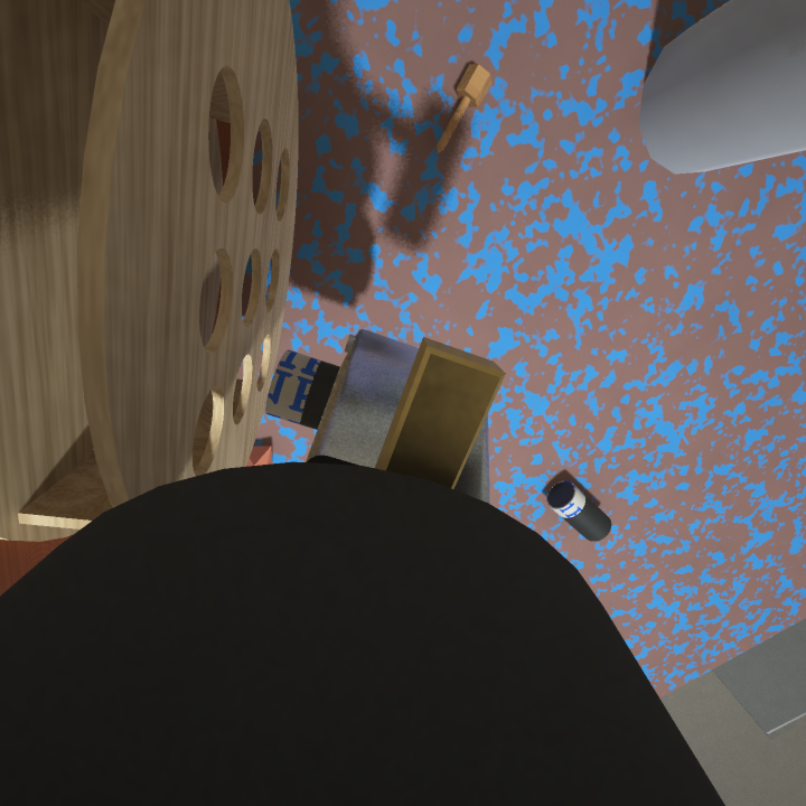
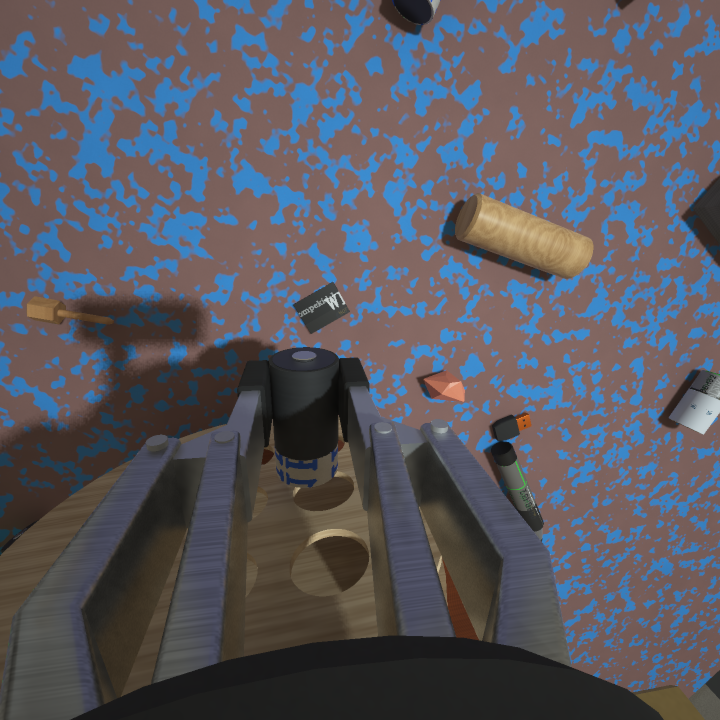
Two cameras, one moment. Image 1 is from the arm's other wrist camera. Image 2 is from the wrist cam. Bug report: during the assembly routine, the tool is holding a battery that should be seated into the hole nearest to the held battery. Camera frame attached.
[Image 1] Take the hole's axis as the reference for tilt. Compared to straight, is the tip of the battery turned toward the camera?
No

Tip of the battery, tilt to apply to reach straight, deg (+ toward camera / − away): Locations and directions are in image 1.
2°

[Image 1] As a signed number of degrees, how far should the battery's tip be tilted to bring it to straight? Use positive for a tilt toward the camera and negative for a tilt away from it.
+2°

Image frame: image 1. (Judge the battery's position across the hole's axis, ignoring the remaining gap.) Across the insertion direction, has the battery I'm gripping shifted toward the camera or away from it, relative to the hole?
It has shifted toward the camera.

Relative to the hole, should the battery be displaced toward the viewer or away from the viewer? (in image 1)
Away from the viewer

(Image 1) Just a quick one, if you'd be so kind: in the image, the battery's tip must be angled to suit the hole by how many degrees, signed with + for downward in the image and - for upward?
+8°

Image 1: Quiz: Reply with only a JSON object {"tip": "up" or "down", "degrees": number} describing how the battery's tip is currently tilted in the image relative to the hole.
{"tip": "up", "degrees": 8}

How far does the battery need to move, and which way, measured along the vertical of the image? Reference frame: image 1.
5 mm toward the bottom
